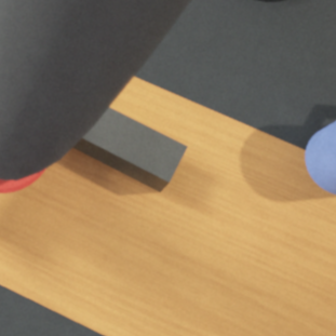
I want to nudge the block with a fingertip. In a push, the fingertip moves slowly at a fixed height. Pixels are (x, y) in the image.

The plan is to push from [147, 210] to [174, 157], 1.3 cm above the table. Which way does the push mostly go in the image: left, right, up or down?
up

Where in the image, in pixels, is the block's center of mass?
[121, 144]

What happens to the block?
It slides, and turns counterclockwise by about 30° (seen from above).
